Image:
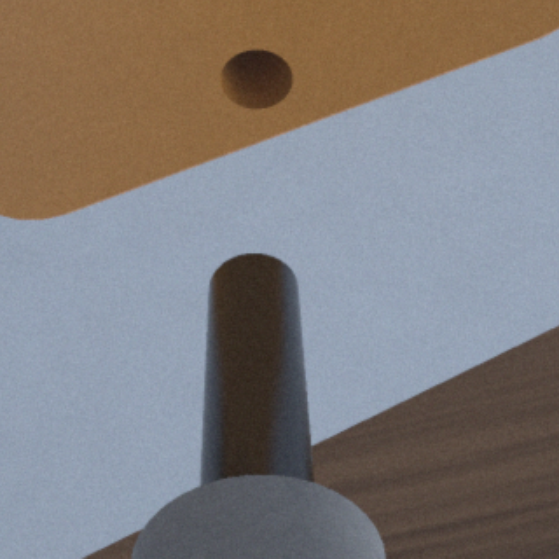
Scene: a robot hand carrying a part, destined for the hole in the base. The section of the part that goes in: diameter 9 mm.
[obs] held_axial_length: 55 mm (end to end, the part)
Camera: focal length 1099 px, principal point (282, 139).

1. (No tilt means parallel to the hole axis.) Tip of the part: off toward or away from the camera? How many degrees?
Away, 11°
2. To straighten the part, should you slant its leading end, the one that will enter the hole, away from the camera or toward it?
toward
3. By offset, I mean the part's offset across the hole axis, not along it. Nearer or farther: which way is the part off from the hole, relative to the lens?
Nearer
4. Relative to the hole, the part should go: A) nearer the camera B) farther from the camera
B
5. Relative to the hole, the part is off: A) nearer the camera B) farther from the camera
A
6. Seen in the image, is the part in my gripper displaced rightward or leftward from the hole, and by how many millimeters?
Leftward, 1 mm
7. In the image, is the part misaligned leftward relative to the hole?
Yes
